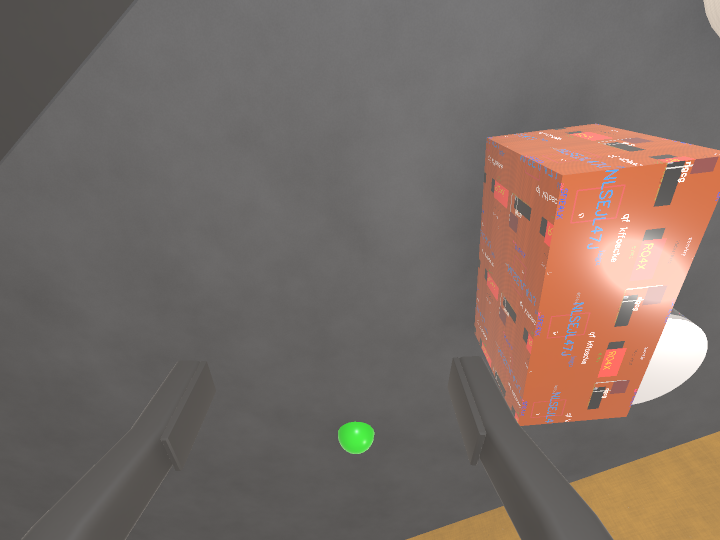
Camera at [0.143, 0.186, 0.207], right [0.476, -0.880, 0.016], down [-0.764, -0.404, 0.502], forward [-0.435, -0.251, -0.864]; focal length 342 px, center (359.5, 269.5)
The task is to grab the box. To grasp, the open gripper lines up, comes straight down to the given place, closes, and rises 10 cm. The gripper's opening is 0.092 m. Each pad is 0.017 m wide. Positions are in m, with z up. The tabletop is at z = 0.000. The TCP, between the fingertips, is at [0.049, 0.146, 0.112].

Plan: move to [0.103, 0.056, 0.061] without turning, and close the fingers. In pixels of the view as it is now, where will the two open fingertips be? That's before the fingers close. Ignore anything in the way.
[450, 291] and [628, 288]

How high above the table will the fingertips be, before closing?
0.061 m

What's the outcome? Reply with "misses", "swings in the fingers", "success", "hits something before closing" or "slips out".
hits something before closing

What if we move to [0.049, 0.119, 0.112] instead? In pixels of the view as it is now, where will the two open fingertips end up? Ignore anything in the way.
[276, 397] and [502, 393]

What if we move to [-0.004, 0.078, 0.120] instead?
[313, 502] and [502, 498]
